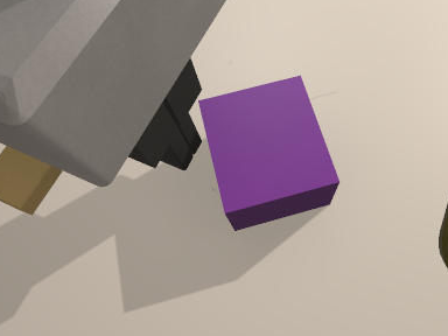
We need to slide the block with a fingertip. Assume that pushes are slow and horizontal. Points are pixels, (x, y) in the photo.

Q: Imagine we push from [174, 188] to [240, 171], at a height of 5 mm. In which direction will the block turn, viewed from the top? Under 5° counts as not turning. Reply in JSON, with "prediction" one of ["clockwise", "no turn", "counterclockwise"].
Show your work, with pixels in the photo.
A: In the photo, it goes mostly right.
The center of mass is at [267, 155]. Projected to the push's height, it's at [267, 164].
The push's line passes through the center of mass.
Pushing right, through the center of mass, slides it with almost no turn.
Answer: {"prediction": "no turn"}
